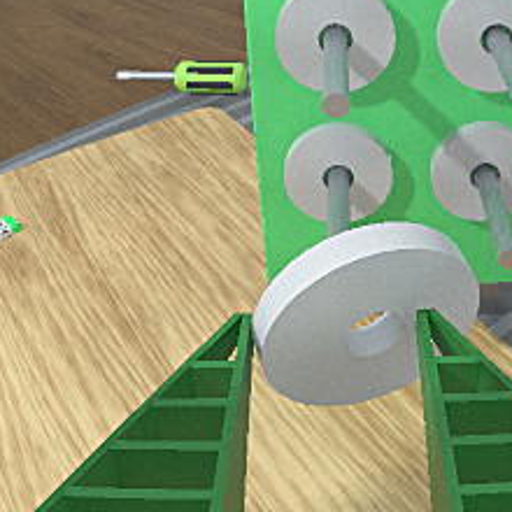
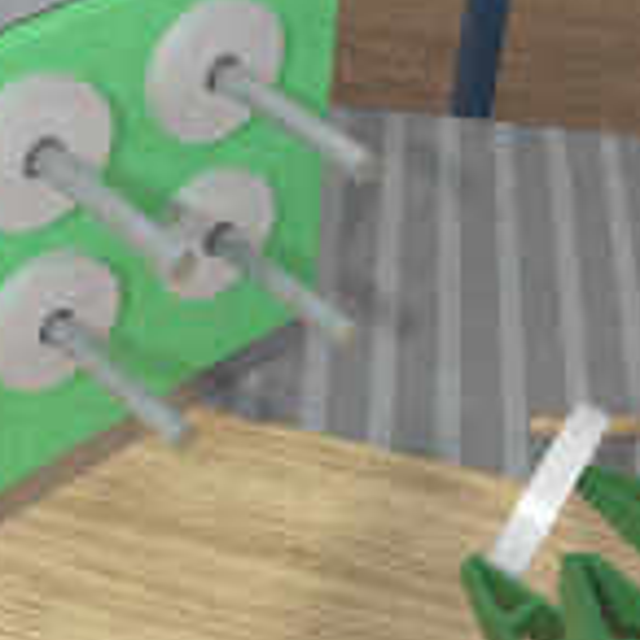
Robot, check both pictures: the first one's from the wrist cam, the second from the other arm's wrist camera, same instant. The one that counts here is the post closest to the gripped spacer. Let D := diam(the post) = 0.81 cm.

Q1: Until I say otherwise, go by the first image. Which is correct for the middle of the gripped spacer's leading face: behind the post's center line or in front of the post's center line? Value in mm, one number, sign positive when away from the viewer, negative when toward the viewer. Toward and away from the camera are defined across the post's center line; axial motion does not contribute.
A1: -6

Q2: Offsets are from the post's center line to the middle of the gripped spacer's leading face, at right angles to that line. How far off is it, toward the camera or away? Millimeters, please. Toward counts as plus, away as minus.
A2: +6 mm
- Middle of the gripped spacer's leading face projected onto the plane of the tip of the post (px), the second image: [197, 238]

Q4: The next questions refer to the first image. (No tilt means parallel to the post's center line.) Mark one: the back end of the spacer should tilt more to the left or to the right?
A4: left
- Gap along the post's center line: 96 mm
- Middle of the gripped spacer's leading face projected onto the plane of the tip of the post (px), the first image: [349, 86]
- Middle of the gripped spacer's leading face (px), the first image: [361, 307]
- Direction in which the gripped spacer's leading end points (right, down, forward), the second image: [-0.85, -0.50, 0.17]
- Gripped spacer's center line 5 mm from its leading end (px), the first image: [370, 327]
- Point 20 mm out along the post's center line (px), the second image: [243, 314]
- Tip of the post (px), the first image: [336, 106]

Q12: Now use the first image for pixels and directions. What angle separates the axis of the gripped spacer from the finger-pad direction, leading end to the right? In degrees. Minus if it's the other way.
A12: -18

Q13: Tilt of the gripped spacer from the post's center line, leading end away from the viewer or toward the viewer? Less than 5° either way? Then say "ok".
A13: Toward

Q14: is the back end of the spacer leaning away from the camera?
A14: yes
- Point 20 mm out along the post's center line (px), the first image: [336, 138]
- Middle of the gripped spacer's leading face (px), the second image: [526, 495]
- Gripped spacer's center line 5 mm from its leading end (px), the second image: [549, 508]
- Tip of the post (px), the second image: [183, 267]
